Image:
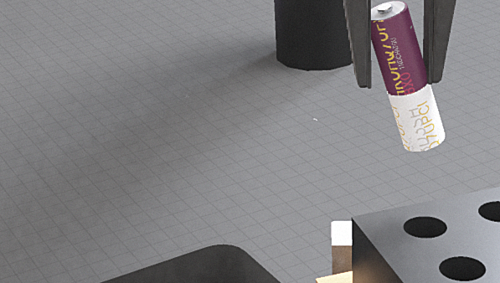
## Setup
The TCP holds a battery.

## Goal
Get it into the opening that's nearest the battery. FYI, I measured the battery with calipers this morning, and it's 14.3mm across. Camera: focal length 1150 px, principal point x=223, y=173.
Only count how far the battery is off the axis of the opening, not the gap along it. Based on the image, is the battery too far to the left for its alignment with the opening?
Yes
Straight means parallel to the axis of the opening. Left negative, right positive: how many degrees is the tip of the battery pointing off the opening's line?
15.2°
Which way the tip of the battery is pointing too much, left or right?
It points too much to the right.
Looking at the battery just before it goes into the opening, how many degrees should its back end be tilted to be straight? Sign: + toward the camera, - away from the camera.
-3.7°
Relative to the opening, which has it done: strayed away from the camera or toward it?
away
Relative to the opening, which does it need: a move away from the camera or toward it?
toward
